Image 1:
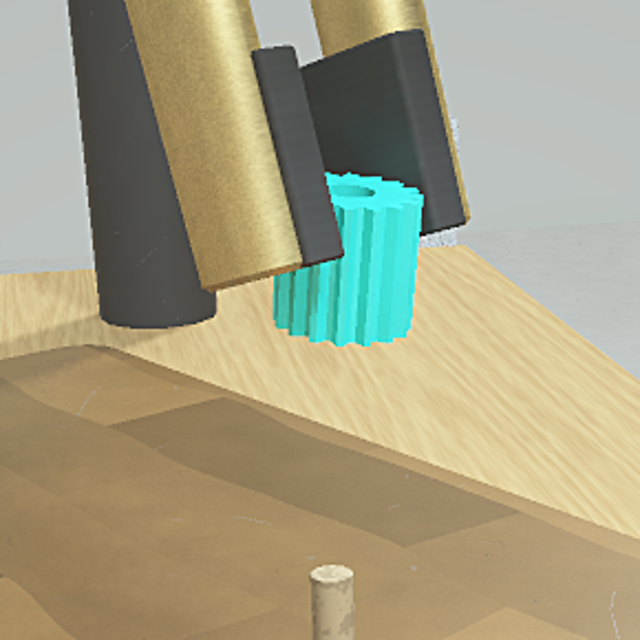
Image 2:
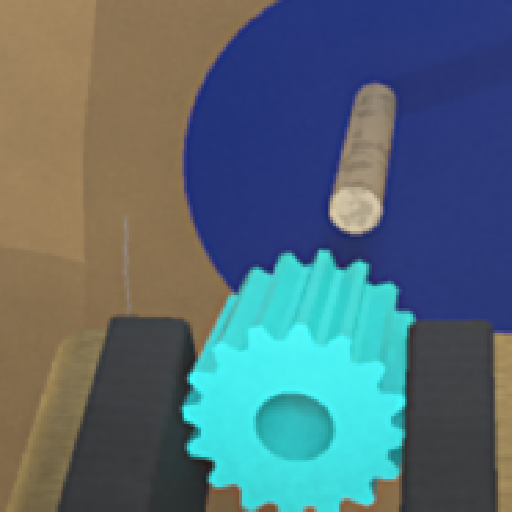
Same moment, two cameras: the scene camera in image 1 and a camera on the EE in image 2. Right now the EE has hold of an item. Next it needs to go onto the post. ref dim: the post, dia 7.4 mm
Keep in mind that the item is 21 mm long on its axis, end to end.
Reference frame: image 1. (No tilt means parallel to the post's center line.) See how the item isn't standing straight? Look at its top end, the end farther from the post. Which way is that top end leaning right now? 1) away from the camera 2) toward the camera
2
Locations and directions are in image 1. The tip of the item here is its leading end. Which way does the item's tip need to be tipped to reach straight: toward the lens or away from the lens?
Toward the lens, by 4°.
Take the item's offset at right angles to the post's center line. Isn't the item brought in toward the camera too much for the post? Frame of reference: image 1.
Yes
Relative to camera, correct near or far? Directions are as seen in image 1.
Far
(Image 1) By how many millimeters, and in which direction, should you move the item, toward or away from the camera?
1.8 mm away from the camera
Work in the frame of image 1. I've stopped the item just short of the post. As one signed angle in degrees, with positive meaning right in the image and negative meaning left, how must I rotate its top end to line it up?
-5°
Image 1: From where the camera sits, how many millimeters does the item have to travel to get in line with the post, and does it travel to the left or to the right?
2.9 mm, to the left
